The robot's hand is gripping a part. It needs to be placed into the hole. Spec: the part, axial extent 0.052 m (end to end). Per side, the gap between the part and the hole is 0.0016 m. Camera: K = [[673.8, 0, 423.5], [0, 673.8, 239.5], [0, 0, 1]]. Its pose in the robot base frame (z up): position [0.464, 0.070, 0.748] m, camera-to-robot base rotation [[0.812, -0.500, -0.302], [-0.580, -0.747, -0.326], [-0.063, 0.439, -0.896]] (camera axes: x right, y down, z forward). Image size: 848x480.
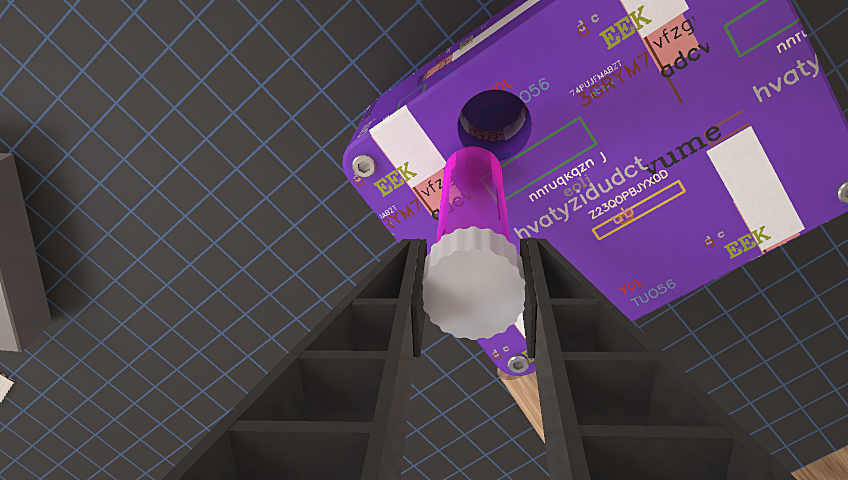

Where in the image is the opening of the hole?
(494, 126)
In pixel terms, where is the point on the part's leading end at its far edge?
(474, 196)
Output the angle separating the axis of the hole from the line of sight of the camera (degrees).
16.6
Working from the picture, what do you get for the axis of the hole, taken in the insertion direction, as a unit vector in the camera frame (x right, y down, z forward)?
[0.06, -0.44, 0.90]
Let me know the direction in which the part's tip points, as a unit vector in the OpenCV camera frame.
[0.06, -0.44, 0.90]
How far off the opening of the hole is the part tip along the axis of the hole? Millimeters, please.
1.4 mm
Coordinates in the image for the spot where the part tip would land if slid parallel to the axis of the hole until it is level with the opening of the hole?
(472, 170)
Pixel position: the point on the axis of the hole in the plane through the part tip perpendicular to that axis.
(494, 128)
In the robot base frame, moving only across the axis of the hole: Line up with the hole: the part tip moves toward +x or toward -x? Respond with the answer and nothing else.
+x
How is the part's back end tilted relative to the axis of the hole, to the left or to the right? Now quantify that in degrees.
0.0°
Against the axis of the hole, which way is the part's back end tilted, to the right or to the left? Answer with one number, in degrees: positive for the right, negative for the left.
0.0
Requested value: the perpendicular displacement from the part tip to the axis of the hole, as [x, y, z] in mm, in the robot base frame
[9.3, 5.6, 0.0]
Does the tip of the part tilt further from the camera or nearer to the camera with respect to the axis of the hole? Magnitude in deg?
0.0°
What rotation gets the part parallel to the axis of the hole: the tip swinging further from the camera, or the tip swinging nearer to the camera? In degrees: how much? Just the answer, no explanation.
0.0°
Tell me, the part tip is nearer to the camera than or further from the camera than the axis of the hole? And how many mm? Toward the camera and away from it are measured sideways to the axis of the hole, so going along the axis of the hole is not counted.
9.6 mm further
